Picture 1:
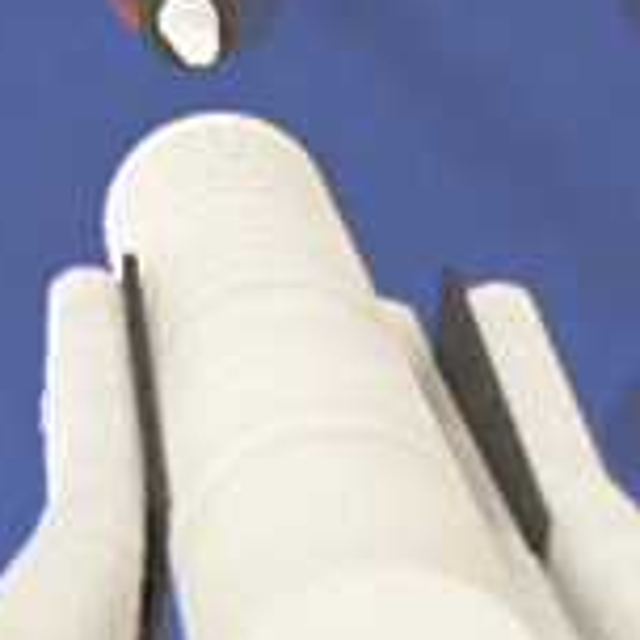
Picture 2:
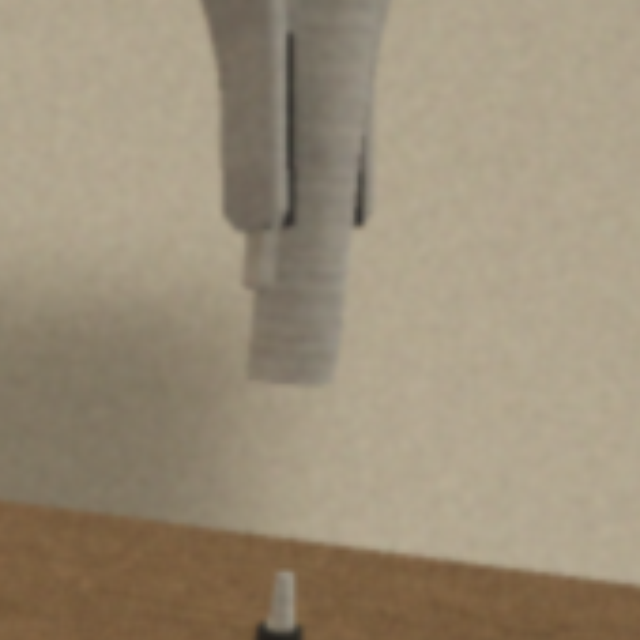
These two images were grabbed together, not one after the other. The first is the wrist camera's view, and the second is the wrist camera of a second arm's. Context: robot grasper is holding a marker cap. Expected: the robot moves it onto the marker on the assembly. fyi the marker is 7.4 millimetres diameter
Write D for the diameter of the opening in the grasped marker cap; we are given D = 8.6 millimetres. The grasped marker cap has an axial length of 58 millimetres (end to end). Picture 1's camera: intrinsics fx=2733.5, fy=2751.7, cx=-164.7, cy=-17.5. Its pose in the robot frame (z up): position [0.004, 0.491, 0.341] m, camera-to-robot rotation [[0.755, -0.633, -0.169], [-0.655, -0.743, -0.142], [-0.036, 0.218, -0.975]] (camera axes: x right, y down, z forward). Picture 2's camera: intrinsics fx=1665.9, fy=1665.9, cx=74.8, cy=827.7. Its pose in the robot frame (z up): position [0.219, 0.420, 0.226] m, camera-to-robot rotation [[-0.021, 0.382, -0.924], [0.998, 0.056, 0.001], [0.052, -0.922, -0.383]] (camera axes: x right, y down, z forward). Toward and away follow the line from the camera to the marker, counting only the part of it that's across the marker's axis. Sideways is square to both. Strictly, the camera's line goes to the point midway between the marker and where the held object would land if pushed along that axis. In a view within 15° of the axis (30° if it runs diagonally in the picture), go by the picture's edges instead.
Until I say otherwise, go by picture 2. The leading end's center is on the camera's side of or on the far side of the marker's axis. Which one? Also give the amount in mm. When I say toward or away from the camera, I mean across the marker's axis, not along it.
3.0 mm to the far side
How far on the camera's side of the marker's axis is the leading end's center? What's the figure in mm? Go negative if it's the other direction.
-3.0
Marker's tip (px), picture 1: [198, 47]
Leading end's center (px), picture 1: [216, 220]
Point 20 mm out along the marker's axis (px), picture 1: [231, 132]
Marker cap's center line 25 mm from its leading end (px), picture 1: [271, 386]
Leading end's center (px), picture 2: [291, 379]
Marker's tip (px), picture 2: [285, 573]
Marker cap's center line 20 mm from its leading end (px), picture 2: [306, 222]
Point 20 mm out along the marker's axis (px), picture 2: [300, 428]
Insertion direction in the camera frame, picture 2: [-0.05, 0.92, 0.38]
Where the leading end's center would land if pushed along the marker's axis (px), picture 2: [272, 567]
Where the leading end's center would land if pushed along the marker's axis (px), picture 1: [175, 97]
